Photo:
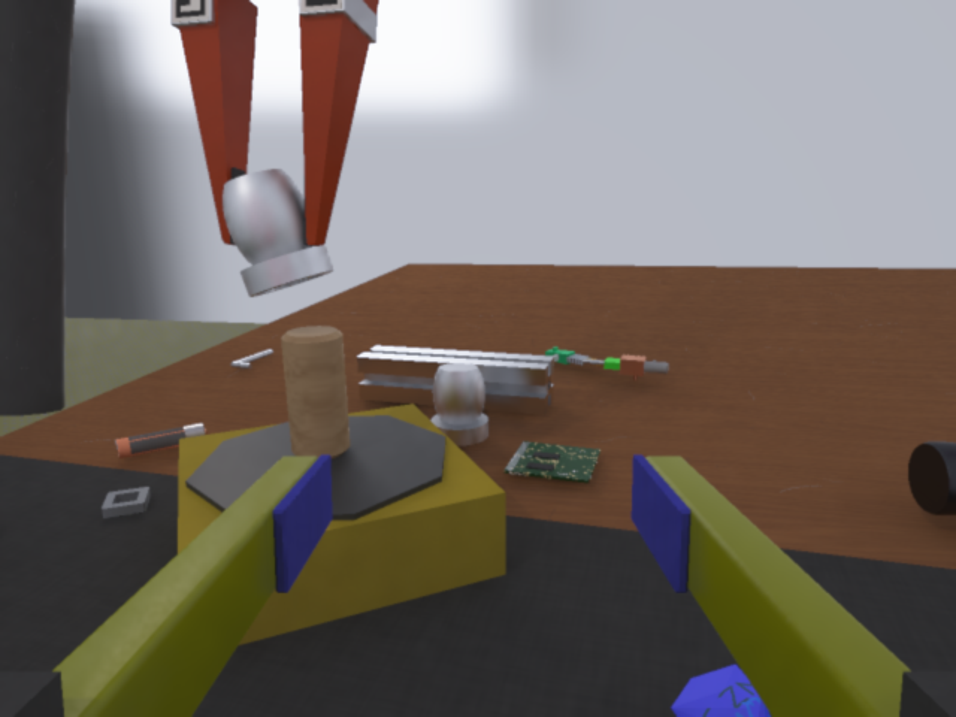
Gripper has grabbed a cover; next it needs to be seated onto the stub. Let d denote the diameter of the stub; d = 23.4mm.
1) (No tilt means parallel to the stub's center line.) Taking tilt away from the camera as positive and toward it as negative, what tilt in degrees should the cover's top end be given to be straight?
-11°
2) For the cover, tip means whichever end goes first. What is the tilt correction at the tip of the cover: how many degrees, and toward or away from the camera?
11° away from the camera
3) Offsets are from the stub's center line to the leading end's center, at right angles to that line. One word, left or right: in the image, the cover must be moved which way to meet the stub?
right
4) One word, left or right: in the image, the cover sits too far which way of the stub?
left
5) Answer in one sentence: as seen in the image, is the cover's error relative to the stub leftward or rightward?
Its error is leftward.
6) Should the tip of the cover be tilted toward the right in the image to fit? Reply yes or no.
no
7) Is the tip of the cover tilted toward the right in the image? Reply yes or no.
yes
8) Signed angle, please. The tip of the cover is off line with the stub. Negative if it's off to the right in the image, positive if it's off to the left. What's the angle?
-15°
